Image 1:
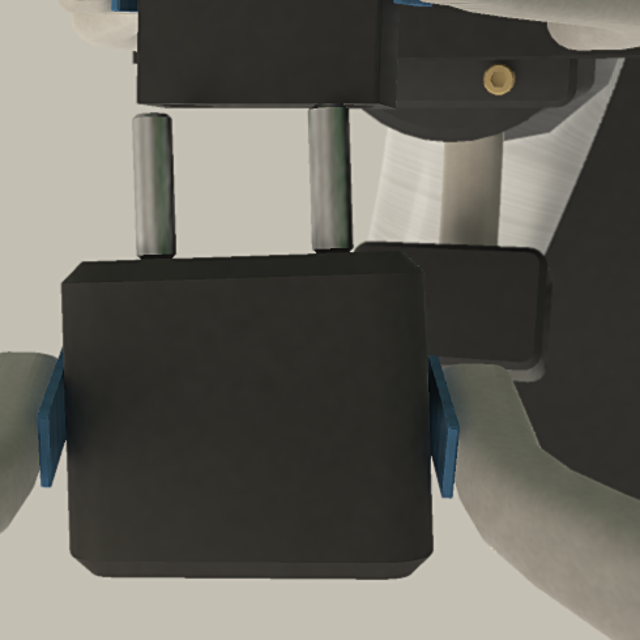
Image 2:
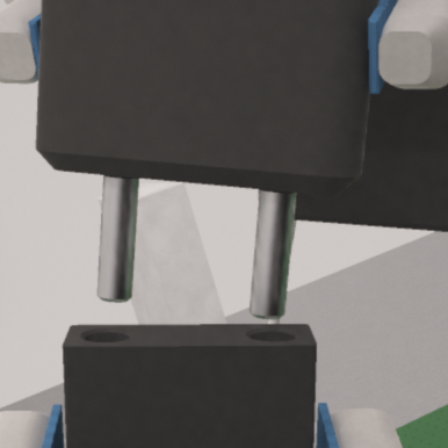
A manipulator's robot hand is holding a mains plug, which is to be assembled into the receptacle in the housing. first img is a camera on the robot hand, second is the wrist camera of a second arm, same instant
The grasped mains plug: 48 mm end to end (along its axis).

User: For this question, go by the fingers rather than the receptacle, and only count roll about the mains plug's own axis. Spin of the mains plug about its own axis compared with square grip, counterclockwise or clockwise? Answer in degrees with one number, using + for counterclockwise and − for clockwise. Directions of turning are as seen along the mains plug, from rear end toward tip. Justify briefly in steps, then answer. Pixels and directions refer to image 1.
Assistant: Across its tip, its midline runs from (133,115) to (348,104)
Square in the fingers, that would run from (130,113) to (347,106)
So it's rolled about 8° counterclockwise
Answer: 8
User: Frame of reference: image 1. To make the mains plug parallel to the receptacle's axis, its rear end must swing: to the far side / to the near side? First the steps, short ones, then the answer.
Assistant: If it were straight, the mains plug would be seen about 87° from end-on
It's seen about 82° from end-on
Its rear end leans 87 - 82 = 5° to the near side, so its tip points to the far side
Answer: Far side
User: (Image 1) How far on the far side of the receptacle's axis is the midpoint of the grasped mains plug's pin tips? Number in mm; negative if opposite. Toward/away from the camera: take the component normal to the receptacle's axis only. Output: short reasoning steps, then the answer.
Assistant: Image 1: tip at (239,110), receptacle at (265,106)
Image 2: tip at (189,308), receptacle at (189,334)
Let g be the gap along the axis, d the offset away from image 1's camera, and s the offset to the right in image 1
s ≈ -2.9 mm
In image 1 it looks 0.5 mm out along the axis: 1.0 g + 0.06 d = 0.5
In image 2 it looks 0.0 mm across the axis (right is positive): -0.33 d + 0.94 s = 0.0
Solving: g = 1.0 mm, d = -8.3 mm
Answer: -8.3
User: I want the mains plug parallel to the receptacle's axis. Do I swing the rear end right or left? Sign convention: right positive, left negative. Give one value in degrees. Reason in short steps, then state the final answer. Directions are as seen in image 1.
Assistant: Tip at (239,110)
30 mm back along its center line: (248,391)
If it were straight, that would be at (233,388)
The difference has a component of 15.4 px right
At about 9.3 px/mm, that's 15.4 / 9.3 = 1.7 mm
Its rear end leans asin(1.7 / 30) = 3° that way, so its tip points left
Answer: -3
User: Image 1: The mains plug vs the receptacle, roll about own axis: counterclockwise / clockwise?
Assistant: Clockwise
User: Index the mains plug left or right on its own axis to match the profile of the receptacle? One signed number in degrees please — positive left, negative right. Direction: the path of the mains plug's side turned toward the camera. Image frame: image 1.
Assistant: 11
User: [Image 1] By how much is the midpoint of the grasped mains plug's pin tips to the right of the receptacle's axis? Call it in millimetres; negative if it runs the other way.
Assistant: -2.9
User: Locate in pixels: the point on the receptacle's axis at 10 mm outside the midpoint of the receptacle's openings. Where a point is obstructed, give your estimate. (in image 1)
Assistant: (263,194)
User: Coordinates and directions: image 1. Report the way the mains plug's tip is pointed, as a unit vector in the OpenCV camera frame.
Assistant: [-0.03, -1.00, 0.00]
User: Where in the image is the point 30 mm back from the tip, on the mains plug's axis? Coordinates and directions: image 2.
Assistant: (208,55)
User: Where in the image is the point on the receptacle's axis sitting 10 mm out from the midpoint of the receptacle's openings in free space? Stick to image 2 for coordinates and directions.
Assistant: (189,248)
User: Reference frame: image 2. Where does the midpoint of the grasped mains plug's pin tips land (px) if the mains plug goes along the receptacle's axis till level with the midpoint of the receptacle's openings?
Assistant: (189,315)
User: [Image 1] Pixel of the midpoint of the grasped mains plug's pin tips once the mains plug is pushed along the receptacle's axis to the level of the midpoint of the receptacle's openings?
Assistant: (239,101)
